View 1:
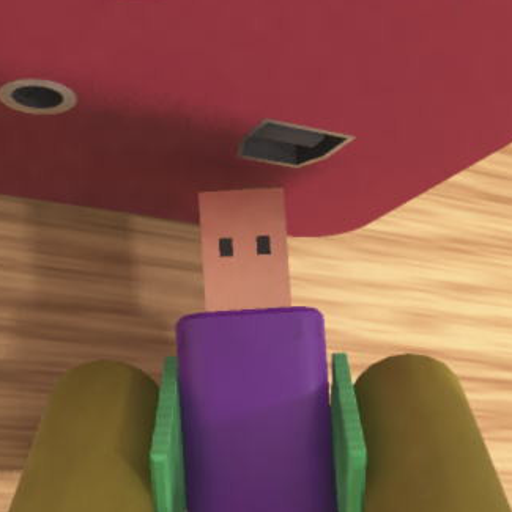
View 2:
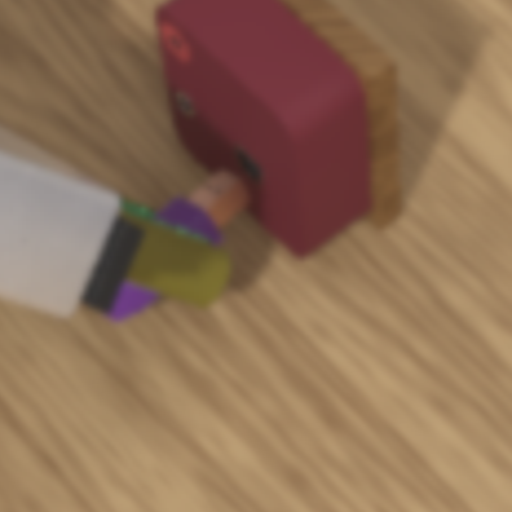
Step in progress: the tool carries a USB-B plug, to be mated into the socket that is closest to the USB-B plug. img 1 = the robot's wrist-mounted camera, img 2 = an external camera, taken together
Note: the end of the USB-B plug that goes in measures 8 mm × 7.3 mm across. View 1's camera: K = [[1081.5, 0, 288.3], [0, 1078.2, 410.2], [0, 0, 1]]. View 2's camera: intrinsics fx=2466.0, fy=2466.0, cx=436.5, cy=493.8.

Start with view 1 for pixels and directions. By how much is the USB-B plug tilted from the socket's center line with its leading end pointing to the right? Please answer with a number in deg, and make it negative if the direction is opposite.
-3
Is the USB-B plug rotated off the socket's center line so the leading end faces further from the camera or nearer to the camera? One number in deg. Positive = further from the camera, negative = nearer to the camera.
-4
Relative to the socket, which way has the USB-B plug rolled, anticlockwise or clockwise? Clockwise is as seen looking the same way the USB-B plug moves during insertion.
Anticlockwise
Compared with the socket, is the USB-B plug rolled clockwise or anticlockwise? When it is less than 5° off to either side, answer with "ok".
Anticlockwise
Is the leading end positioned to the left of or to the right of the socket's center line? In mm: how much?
Left, 4.6 mm
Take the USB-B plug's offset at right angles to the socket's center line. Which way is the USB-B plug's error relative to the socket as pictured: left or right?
Left
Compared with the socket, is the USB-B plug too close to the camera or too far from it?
Too far
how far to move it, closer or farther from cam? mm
closer, 5.5 mm
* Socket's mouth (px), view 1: (288, 145)
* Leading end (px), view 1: (241, 198)
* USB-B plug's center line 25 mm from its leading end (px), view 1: (258, 452)
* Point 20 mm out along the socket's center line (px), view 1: (294, 354)
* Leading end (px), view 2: (237, 185)
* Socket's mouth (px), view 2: (249, 165)
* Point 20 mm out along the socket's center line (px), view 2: (182, 213)
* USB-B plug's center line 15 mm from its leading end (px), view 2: (191, 226)
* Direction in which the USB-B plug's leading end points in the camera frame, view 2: [0.70, -0.66, 0.29]
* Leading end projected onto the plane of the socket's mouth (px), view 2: (247, 178)
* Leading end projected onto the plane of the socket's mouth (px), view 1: (240, 169)
